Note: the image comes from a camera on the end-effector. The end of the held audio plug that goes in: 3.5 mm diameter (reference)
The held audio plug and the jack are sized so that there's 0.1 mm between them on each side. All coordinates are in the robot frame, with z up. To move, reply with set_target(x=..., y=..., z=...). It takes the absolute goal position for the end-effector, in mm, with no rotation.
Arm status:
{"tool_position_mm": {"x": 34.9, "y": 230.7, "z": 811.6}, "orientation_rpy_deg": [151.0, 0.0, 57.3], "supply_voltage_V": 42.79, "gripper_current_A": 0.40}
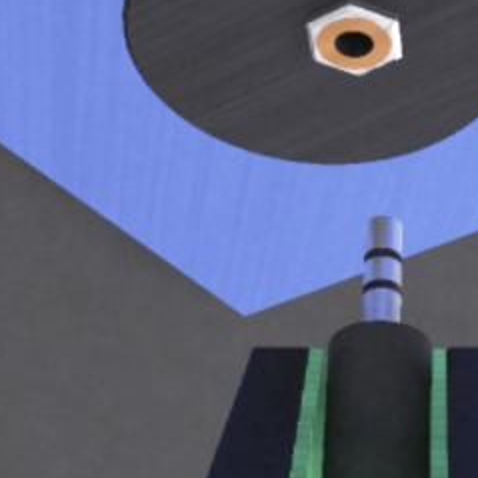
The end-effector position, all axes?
{"x": 34.9, "y": 230.7, "z": 811.6}
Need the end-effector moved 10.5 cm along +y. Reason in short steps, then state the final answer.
Now at {"x": 34.9, "y": 230.7, "z": 811.6}
Move by {"x": 0.0, "y": 105.0, "z": 0.0}
x: 34.9 + 0.0 = 34.9
y: 230.7 + 105.0 = 335.7
z: 811.6 + 0.0 = 811.6
So: set_target(x=34.9, y=335.7, z=811.6)
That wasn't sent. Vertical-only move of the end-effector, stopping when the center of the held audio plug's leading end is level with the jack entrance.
set_target(x=34.9, y=230.7, z=801.0)
